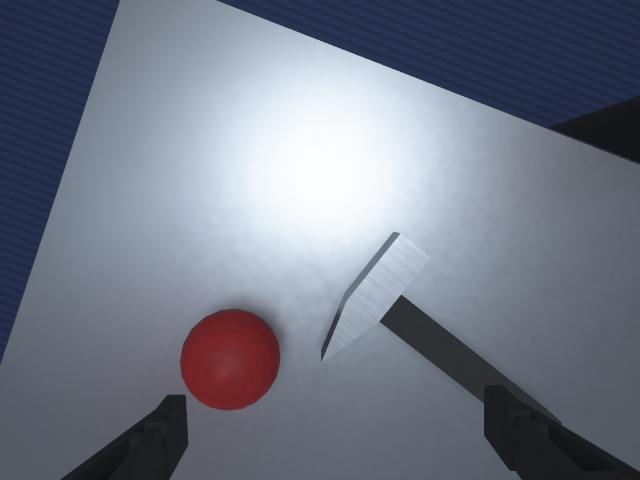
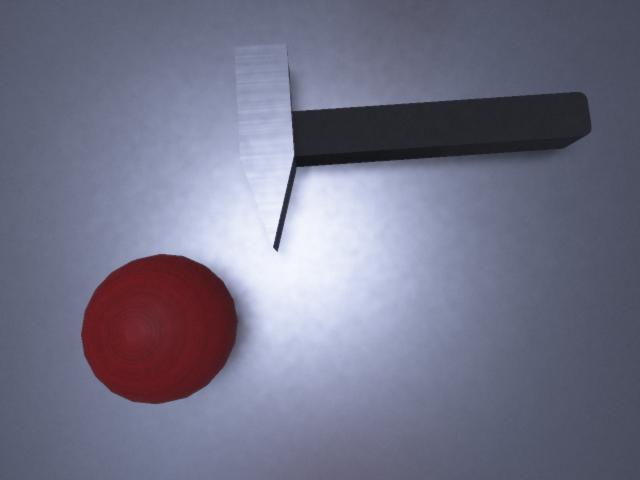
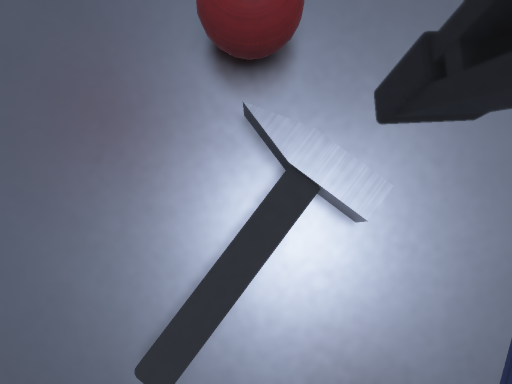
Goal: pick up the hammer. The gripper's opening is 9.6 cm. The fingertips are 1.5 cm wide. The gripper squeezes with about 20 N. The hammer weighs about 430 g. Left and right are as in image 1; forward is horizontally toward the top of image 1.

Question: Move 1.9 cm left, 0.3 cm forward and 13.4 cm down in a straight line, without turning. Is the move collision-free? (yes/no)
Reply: no
